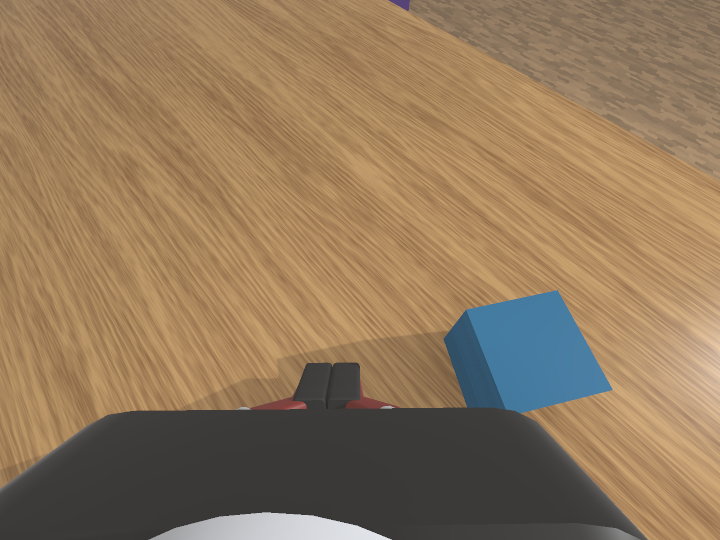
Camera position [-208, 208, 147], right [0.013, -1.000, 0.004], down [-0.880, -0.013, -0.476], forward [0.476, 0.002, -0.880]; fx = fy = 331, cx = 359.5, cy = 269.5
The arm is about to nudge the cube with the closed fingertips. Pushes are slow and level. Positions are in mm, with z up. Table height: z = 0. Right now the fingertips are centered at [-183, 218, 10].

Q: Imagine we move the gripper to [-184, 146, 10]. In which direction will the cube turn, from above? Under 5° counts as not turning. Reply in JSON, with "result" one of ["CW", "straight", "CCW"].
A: {"result": "CCW"}

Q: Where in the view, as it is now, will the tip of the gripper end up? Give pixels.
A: [515, 382]

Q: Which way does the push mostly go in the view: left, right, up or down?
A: right

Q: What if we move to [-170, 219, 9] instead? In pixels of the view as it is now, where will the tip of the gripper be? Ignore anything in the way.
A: [332, 346]

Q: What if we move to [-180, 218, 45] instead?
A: [325, 347]
